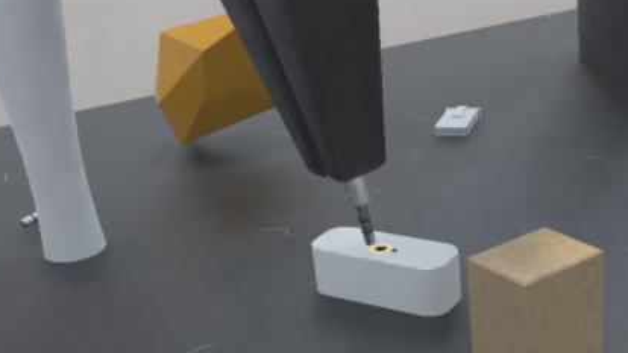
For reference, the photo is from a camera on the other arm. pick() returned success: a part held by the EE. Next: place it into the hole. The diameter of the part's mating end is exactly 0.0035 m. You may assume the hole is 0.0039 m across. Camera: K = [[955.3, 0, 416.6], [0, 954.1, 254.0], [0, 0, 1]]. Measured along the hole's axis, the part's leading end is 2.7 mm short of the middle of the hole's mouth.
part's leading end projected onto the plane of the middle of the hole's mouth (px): x=372, y=252
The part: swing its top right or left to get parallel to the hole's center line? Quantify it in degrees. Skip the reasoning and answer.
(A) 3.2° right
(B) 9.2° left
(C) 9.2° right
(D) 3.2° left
C
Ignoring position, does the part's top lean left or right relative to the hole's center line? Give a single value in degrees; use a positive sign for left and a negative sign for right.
9.2
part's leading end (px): x=371, y=244
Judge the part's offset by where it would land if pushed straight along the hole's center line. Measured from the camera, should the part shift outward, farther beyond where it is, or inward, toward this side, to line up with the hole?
Outward
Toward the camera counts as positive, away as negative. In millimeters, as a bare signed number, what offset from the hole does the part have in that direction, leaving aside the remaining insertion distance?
1.9
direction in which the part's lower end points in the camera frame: [0.24, 0.90, 0.38]
